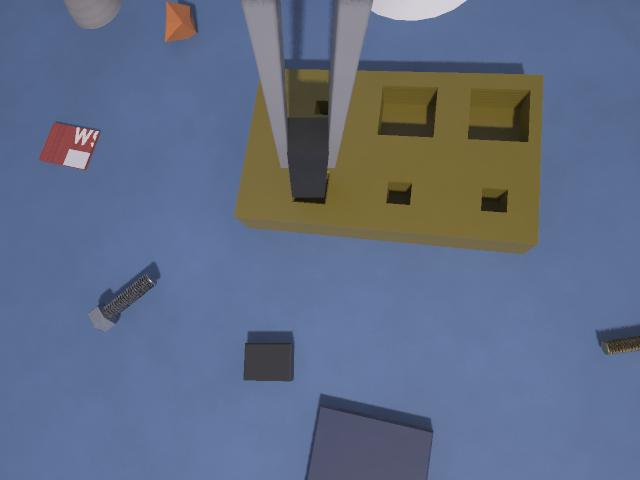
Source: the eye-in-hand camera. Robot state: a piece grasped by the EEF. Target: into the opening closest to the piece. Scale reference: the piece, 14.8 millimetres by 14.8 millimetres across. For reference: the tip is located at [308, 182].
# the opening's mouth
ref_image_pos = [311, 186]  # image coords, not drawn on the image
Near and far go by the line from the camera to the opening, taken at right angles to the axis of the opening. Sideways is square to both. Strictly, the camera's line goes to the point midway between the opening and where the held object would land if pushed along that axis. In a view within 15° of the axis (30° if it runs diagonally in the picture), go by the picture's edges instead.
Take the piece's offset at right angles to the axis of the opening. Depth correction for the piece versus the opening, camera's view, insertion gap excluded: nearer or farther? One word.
nearer
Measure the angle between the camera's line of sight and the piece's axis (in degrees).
21
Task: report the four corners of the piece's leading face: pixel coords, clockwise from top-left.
[292, 167], [324, 167], [324, 197], [292, 197]
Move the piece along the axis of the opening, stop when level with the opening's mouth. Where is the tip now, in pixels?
[309, 184]
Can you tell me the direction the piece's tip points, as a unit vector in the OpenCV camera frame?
[-0.02, 0.25, 0.97]
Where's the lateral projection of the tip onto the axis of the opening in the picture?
[310, 184]
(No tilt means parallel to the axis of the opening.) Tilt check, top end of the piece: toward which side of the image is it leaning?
Right
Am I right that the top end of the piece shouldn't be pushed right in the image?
Yes
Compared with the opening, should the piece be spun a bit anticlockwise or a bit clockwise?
clockwise
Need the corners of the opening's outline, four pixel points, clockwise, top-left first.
[297, 170], [329, 172], [324, 203], [293, 200]
